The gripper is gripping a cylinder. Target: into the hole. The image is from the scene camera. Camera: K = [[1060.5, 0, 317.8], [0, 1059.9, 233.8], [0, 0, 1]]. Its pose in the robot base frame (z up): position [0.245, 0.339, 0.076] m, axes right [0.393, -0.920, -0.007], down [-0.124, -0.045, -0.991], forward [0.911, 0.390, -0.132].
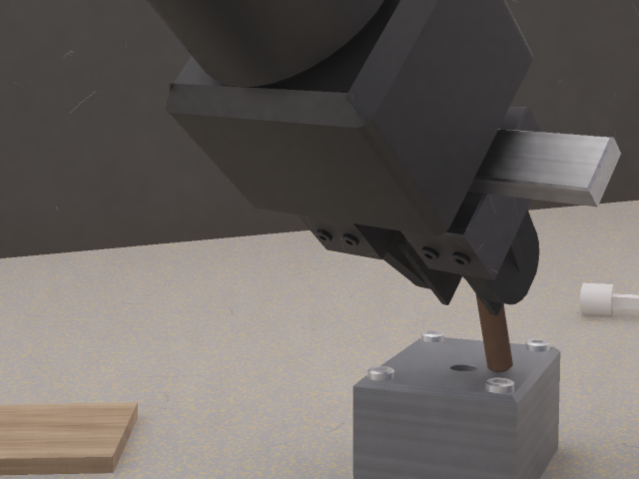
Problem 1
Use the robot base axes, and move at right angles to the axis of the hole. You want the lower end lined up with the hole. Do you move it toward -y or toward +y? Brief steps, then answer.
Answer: Move to the right ≈ -9.5 mm, along [0.25, -0.97, 0.00]
Move away from the viewer ≈ 4.7 mm, along [0.97, 0.25, 0.00]
y: -9.5 × -0.97 + 4.7 × 0.25 = 10.4 mm
Answer: +y
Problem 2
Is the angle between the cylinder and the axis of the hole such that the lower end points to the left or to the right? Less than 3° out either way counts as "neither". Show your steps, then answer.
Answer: Lower end at [500, 368]
10 mm back along its center line: [495, 332]
If it were straight, that would be at [501, 330]
The difference has a component of 6.3 px to the left
At about 3.98 px/mm, that's 6.3 / 3.98 = 1.6 mm
Its back end leans asin(1.6 / 10) = 9° that way, so its lower end points to the right
Answer: right
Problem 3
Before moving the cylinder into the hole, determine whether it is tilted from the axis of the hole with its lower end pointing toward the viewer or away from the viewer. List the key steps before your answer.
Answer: If it were straight, the cylinder would be seen about 75° from end-on
It's seen about 68° from end-on
Its back end leans 75 - 68 = 7° toward the viewer, so its lower end points away from the viewer
Answer: away
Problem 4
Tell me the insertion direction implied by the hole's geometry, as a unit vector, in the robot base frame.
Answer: [0.00, 0.00, -1.00]
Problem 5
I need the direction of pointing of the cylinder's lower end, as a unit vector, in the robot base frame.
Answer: [0.17, -0.12, -0.98]
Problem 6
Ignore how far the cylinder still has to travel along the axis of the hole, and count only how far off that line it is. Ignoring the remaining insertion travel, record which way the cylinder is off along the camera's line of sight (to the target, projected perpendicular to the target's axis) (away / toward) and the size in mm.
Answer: Toward, 4.7 mm
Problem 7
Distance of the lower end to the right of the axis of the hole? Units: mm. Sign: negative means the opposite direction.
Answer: 9.5
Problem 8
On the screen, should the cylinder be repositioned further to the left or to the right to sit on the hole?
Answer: It should be repositioned further to the left.
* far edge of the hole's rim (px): [464, 364]
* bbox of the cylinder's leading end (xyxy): [491, 364, 510, 372]
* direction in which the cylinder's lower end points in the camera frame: [0.19, 0.95, 0.24]
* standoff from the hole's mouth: 1.3 mm
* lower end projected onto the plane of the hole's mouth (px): [500, 373]
